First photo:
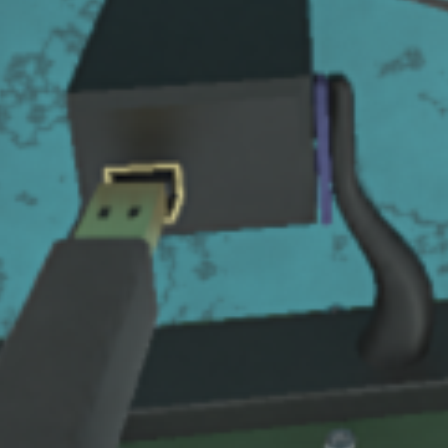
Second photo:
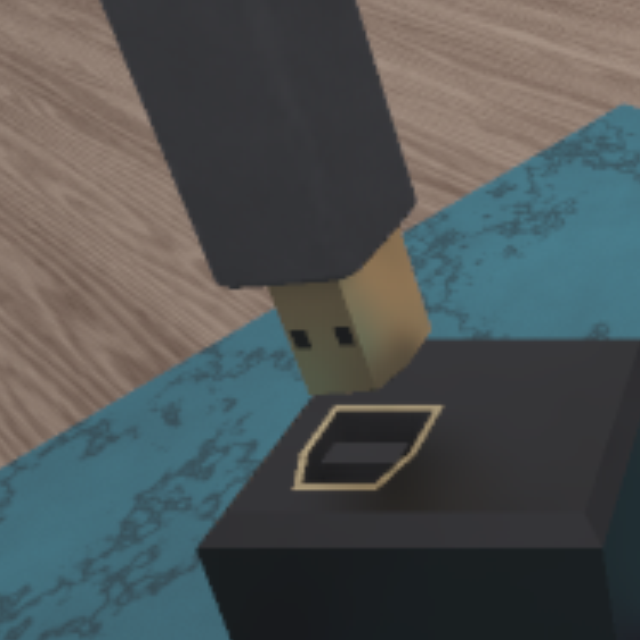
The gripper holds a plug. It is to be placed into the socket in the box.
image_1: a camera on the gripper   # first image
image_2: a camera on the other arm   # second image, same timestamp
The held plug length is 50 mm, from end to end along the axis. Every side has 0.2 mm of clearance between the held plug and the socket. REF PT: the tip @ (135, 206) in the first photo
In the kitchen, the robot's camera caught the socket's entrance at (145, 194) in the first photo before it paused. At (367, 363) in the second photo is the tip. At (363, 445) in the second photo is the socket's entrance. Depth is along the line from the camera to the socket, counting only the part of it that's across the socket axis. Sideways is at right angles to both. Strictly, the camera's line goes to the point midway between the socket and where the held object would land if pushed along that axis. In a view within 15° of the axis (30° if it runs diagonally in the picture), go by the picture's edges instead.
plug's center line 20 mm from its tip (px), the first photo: (84, 333)
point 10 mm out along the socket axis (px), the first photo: (132, 249)
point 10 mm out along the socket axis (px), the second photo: (338, 351)
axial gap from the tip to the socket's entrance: 6 mm
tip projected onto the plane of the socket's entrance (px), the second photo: (381, 418)
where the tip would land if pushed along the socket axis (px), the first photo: (142, 175)

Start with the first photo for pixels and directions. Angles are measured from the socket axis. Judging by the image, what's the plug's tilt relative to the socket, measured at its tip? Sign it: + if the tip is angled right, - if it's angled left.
5°

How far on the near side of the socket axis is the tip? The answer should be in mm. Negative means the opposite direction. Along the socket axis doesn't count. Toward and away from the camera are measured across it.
3

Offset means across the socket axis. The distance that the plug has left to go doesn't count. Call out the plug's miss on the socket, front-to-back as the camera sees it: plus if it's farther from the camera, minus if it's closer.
-3 mm

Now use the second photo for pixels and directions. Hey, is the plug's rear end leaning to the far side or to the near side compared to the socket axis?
far side

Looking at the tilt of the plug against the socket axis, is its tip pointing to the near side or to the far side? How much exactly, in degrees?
4° to the near side
